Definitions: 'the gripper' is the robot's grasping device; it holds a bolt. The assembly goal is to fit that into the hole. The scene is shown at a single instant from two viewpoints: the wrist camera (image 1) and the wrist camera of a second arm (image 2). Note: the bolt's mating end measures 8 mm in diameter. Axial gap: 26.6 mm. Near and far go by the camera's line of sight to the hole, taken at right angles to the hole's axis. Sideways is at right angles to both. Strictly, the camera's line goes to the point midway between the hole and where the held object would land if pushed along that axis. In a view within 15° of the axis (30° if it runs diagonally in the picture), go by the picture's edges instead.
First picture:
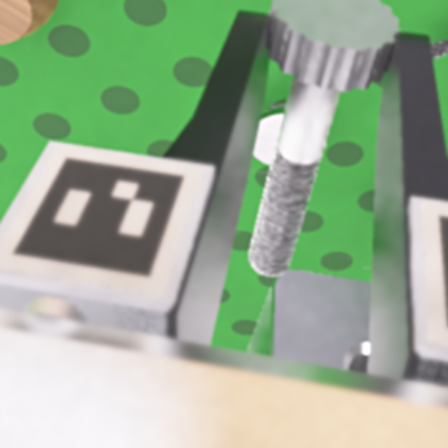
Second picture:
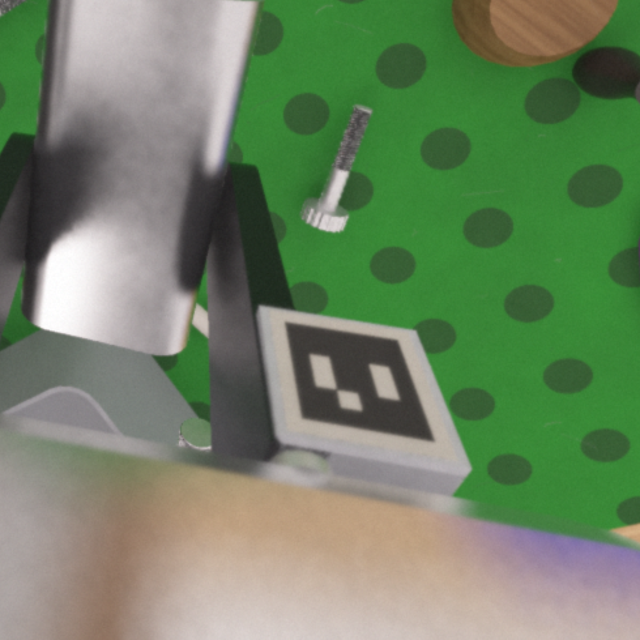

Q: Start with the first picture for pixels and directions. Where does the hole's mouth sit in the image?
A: (371, 370)
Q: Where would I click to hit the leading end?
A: (269, 259)
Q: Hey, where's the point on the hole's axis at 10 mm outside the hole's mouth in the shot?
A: (387, 343)
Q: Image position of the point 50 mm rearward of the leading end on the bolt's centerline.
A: (329, 36)
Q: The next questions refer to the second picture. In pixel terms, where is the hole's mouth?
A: (78, 301)
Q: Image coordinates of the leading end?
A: (199, 432)
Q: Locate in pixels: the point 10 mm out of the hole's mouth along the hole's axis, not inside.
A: (72, 342)
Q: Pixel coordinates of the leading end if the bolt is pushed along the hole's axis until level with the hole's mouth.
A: (225, 328)
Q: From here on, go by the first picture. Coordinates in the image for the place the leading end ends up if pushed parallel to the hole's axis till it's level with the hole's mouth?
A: (239, 340)
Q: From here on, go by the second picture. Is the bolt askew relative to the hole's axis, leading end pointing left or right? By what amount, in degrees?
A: Left, 3°
